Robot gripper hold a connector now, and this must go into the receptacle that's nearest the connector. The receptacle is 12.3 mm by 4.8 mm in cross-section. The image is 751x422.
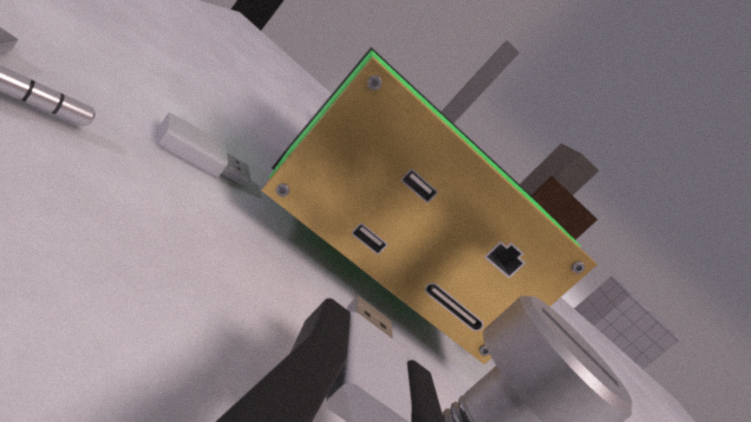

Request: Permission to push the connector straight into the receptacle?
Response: Yes. It's lined up and straight, so guide it straight in.
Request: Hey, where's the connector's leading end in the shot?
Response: (369, 313)
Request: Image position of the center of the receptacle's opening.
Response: (369, 238)
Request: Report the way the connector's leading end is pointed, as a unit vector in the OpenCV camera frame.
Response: [-0.01, -0.34, 0.94]
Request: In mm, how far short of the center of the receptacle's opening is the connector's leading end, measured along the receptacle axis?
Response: 50.6 mm
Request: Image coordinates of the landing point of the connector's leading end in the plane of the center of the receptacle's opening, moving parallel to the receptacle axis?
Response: (369, 239)
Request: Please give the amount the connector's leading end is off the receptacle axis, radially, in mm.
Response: 0.1 mm
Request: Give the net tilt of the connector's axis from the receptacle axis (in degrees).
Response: 0°
